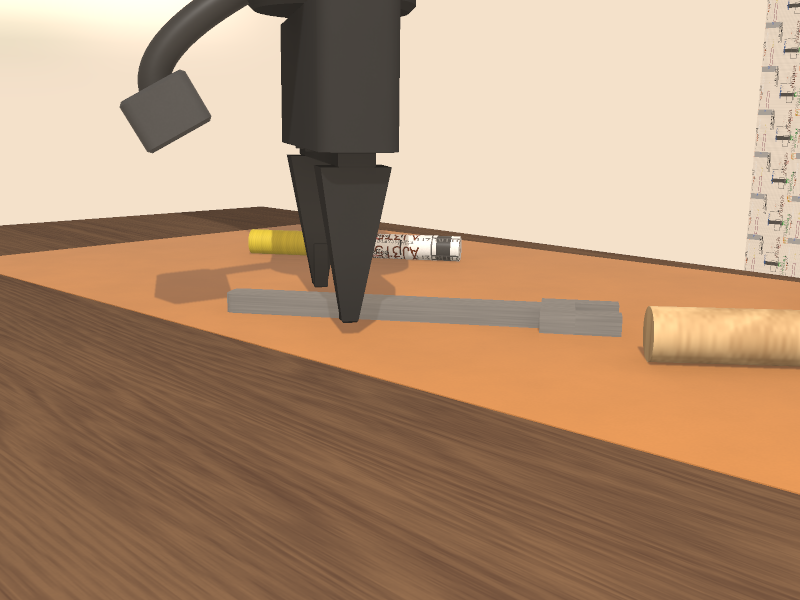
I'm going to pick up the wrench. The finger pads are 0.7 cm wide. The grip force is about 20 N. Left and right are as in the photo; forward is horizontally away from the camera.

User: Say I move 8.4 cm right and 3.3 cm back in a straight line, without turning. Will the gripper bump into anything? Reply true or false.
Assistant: false
